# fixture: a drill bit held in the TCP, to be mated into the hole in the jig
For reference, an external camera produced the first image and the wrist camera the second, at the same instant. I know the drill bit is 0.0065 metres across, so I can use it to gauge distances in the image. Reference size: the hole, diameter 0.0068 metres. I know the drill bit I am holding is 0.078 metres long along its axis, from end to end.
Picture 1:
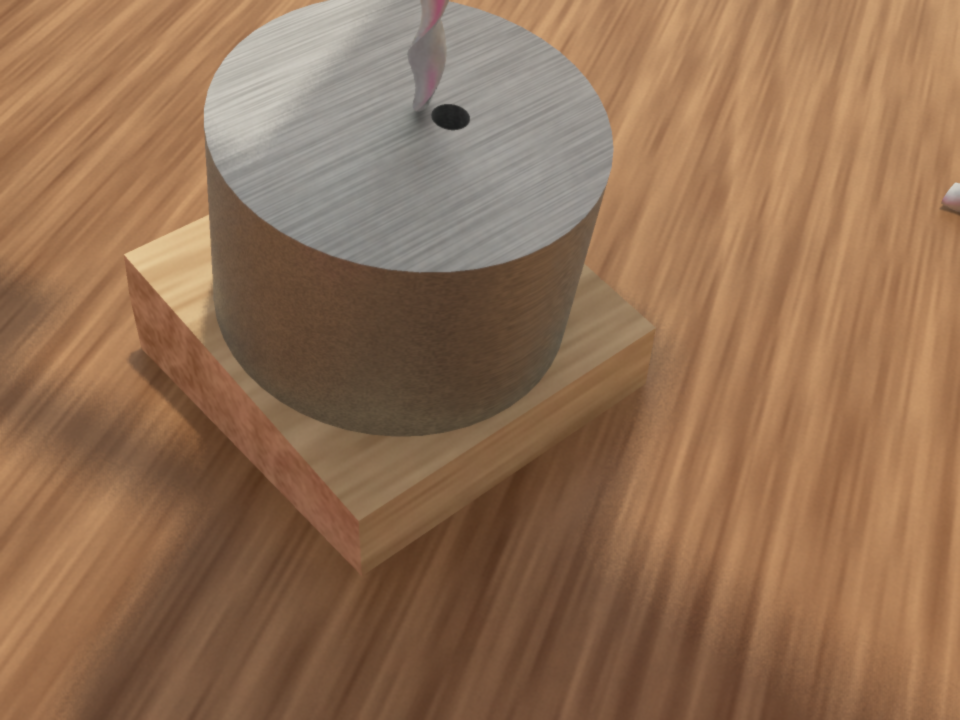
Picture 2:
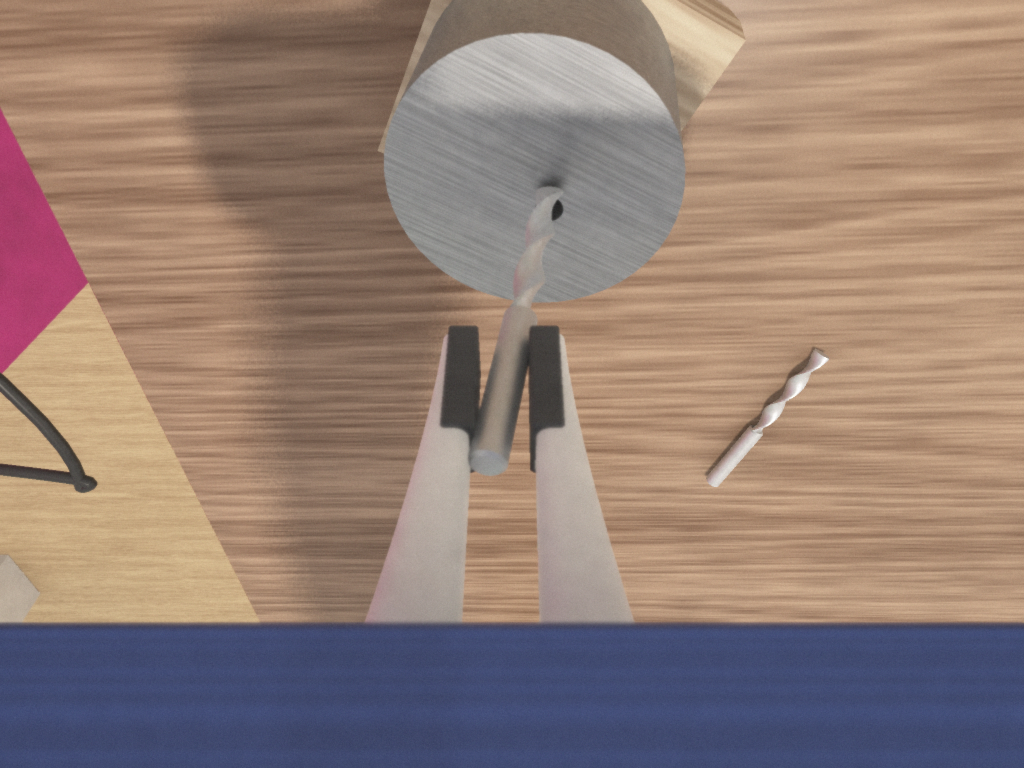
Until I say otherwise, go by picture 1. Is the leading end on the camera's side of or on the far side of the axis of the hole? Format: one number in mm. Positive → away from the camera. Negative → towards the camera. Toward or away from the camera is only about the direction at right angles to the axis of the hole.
+1.9
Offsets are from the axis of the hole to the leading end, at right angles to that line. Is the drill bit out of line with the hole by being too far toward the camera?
No
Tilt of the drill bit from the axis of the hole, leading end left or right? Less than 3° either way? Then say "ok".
ok
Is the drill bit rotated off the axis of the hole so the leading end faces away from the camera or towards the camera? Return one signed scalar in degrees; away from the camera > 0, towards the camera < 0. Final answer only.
+3
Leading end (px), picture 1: (422, 99)
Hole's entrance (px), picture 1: (450, 117)
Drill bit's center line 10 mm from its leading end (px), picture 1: (426, 54)
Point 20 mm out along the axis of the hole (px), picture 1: (464, 21)
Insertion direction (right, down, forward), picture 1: [-0.13, 0.61, 0.78]
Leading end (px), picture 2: (549, 192)
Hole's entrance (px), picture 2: (549, 208)
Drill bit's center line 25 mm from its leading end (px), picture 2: (534, 257)
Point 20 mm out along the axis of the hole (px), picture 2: (542, 260)
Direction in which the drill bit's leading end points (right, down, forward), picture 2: [0.16, -0.72, 0.67]
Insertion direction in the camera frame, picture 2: [0.10, -0.73, 0.68]
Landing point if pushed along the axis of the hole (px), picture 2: (549, 188)
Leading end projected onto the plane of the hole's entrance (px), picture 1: (421, 105)
